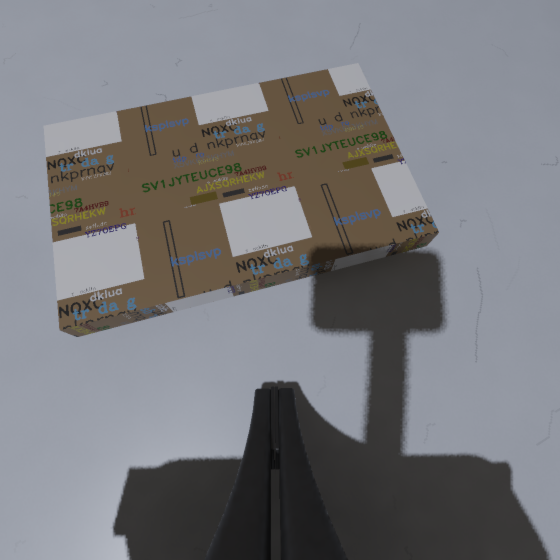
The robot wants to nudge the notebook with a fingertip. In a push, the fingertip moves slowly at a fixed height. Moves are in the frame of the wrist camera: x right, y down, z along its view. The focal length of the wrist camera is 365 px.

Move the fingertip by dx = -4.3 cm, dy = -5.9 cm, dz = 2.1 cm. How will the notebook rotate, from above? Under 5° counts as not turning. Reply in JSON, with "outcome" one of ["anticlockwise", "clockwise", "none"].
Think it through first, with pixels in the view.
The push goes from (274, 395) to (174, 241).
In the view, it goes mostly up.
The center of mass is at (233, 185).
The push's line passes left of the center of mass.
Pushing up, left of the center of mass, turns it clockwise.
Answer: {"outcome": "clockwise"}
